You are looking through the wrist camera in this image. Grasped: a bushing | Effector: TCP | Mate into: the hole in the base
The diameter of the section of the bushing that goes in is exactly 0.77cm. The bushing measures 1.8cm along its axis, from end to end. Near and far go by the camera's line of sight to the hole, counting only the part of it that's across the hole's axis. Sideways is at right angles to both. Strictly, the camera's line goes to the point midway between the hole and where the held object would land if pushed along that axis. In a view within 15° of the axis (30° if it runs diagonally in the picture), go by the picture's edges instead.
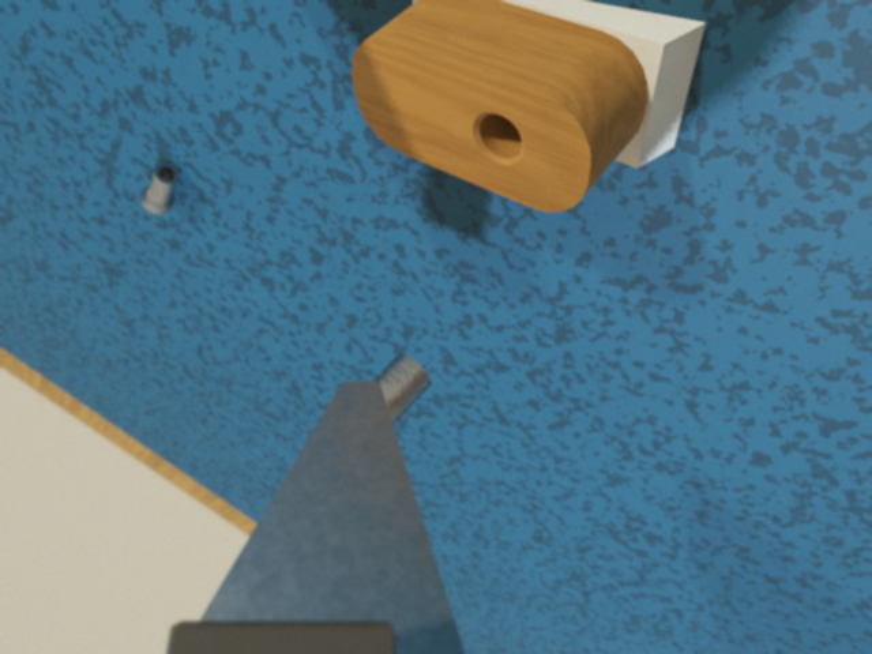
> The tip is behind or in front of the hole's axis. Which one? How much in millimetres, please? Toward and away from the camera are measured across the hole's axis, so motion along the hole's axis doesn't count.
Behind, 10.1 mm

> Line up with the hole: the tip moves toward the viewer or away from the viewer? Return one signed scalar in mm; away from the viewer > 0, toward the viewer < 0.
-10.1

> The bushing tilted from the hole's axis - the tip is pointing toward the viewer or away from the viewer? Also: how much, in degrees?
Toward, 10°

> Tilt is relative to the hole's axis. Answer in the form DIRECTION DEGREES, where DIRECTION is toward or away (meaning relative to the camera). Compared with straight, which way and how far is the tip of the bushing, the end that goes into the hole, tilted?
toward 10

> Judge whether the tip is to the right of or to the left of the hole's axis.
Right
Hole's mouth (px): [497, 139]
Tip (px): [414, 369]
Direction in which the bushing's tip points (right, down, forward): [0.66, -0.68, 0.32]
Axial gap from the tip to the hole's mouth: 41.3 mm
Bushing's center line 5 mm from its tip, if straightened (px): [397, 389]
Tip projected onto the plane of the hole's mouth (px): [538, 227]
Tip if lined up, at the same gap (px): [357, 278]
